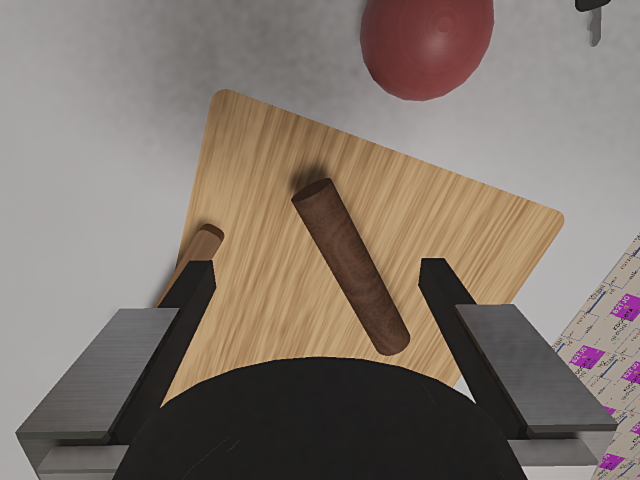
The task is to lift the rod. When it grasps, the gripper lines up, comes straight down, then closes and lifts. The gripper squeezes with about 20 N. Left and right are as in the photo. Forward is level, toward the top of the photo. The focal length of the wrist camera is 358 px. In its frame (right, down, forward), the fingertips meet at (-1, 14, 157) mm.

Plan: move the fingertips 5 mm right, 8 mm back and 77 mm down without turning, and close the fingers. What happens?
It slips out of the fingers as they lift.
